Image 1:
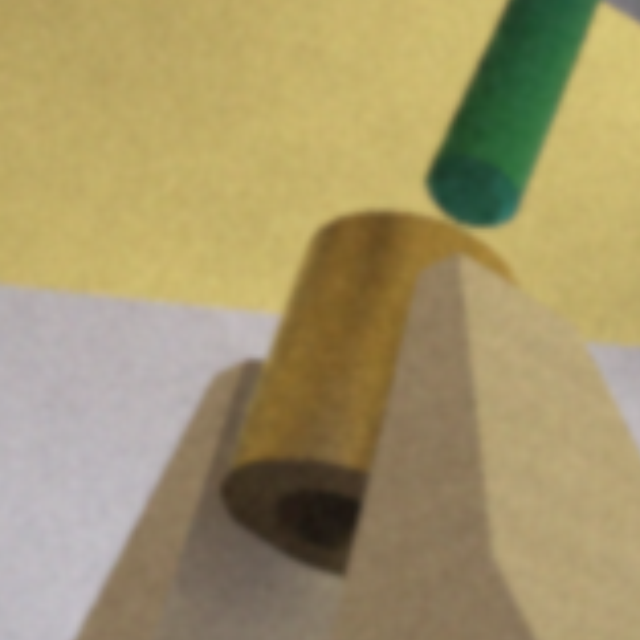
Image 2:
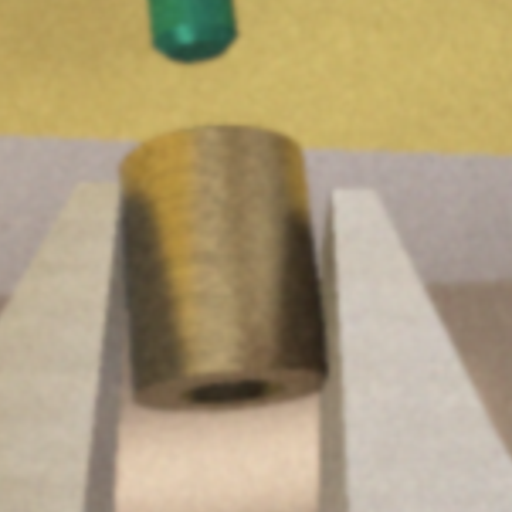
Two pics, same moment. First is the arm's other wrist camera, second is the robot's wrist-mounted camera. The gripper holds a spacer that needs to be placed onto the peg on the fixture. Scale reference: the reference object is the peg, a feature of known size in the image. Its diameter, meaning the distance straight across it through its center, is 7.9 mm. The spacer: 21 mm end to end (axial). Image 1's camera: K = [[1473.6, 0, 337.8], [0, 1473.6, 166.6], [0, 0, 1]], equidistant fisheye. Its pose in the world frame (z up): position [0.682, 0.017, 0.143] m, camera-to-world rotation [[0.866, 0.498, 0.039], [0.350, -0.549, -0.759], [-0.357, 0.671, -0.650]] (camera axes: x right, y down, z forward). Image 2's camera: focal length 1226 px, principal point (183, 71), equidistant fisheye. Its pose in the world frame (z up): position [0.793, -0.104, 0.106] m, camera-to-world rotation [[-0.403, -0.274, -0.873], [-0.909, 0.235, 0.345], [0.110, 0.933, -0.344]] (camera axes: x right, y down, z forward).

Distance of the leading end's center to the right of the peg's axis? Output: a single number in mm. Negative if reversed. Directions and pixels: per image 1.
-1.4
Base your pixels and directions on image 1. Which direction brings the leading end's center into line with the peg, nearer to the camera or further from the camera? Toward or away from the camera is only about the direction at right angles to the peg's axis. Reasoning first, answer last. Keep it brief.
Image 1: leading end at (412, 281), peg at (467, 202)
Image 2: leading end at (210, 162), peg at (196, 52)
Let g be the gap along the axis, d the offset away from image 1's camera, and s the offset to the right in image 1
s ≈ -1.4 mm
In image 1 it looks 6.9 mm out along the axis: 0.75 g + 0.66 d + 0.01 s = 6.9
In image 2 it looks 9.8 mm out along the axis: 0.93 g - 0.18 d - 0.31 s = 9.8
Solving: g = 9.9 mm, d = -0.8 mm
=> further
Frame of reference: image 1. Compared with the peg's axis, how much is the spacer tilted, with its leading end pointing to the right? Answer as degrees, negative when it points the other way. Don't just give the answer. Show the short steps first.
Leading end at (412, 281)
20 mm back along its center line: (342, 516)
If it were straight, that would be at (312, 499)
The difference has a component of 34.1 px to the right
At about 15.19 px/mm, that's 34.1 / 15.19 = 2.2 mm
Its back end leans asin(2.2 / 20) = 6° that way, so its leading end points to the left
=> -6
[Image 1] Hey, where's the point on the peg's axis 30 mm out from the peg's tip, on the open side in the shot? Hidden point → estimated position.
(329, 514)
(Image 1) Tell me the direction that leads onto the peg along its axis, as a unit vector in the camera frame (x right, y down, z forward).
[0.36, -0.67, 0.65]
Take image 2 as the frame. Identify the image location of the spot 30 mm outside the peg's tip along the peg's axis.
(237, 388)
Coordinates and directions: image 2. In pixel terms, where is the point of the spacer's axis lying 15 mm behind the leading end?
(226, 327)
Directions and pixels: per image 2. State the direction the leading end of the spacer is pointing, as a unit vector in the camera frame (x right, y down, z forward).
[-0.08, -0.89, 0.45]
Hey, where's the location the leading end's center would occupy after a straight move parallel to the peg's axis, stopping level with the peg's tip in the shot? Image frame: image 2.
(198, 58)
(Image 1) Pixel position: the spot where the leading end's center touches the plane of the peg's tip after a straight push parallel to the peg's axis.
(453, 189)
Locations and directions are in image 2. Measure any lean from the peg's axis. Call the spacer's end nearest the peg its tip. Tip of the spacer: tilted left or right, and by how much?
Right by 2°
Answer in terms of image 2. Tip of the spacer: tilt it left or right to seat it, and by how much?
Left by 2°
